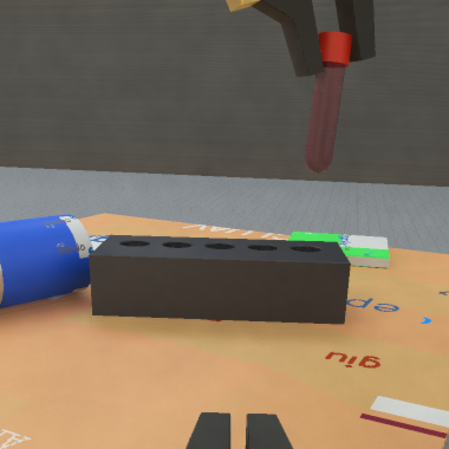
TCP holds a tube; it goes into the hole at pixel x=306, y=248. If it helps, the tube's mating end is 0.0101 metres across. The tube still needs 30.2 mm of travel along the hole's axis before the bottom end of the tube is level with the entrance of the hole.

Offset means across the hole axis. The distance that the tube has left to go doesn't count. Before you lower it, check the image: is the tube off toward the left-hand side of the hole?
No
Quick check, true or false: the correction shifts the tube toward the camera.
False
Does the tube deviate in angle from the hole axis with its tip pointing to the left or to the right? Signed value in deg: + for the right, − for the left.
-3
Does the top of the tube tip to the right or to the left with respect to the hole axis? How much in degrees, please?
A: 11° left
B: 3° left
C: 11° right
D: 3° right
D
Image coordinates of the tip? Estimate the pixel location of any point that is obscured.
(316, 172)
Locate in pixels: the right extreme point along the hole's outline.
(321, 249)
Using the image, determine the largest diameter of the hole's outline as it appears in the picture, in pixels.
30
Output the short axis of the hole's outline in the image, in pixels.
7
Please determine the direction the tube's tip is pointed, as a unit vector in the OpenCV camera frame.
[-0.10, 0.96, 0.27]
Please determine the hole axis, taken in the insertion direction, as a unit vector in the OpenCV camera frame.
[-0.02, 0.93, 0.37]
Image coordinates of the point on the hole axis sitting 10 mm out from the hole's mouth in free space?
(308, 223)
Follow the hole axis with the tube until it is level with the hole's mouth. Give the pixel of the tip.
(310, 252)
